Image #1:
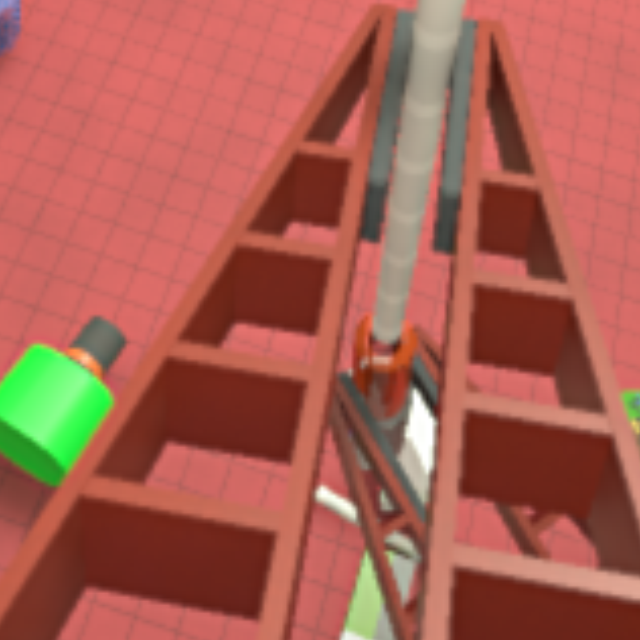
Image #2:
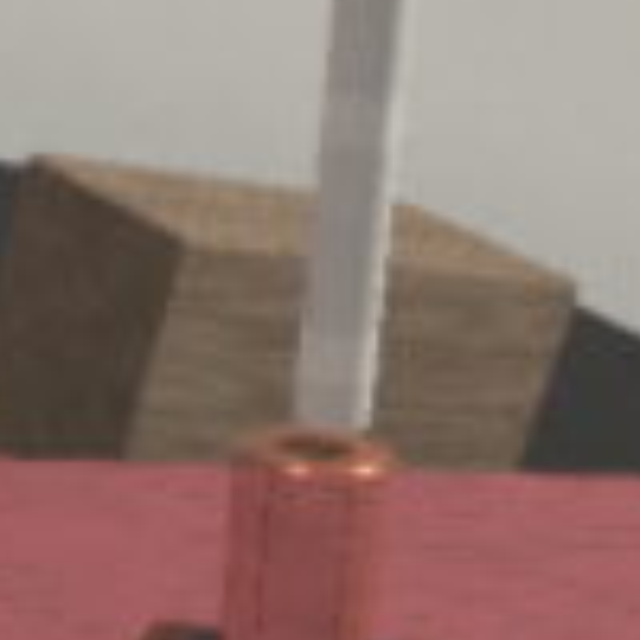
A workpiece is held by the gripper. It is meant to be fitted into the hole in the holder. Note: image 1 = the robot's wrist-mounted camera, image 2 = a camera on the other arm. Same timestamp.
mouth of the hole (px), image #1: (385, 340)
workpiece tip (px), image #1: (387, 328)
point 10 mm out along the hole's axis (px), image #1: (388, 321)
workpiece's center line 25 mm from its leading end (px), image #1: (395, 279)
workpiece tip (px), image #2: (331, 421)
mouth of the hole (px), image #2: (314, 447)
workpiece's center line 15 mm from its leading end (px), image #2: (350, 223)
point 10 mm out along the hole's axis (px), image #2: (327, 316)
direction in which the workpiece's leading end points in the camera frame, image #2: [-0.05, 0.94, 0.32]
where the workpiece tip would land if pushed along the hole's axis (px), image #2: (328, 444)
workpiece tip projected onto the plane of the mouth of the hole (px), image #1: (386, 331)

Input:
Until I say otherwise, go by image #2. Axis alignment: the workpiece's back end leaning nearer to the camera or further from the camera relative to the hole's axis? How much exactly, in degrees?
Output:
1° nearer

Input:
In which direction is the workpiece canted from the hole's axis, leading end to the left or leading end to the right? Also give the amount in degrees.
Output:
0°

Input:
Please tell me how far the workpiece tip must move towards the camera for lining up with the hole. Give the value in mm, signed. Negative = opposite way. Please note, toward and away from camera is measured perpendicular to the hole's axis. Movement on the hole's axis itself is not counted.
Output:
+1

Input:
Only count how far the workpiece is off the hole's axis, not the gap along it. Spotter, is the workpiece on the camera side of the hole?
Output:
No
